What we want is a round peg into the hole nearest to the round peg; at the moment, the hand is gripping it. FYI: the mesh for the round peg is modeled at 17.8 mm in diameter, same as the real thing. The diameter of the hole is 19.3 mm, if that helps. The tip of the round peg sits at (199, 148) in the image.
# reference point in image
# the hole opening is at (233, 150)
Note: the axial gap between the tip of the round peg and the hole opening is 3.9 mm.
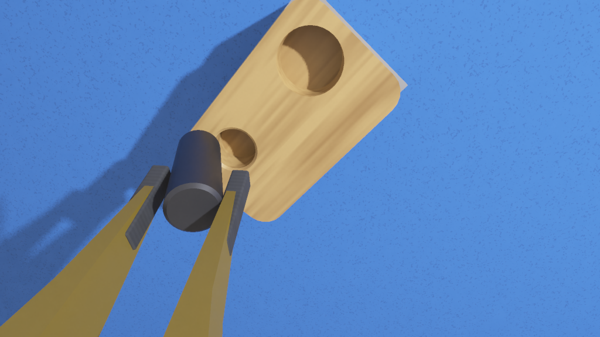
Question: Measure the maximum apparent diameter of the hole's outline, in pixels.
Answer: 44

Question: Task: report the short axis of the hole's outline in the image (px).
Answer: 38

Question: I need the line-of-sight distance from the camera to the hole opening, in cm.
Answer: 15.0 cm

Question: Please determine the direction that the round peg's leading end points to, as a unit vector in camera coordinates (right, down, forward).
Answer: [-0.25, -0.43, 0.87]

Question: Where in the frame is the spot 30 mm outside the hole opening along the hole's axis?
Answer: (213, 180)

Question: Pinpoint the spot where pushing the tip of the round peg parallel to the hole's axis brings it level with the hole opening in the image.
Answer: (202, 145)

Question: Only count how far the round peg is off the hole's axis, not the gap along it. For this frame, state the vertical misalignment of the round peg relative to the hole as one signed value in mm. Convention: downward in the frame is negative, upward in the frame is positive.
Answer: +2.1 mm

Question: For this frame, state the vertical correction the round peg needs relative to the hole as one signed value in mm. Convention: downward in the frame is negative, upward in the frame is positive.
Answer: -2.1 mm
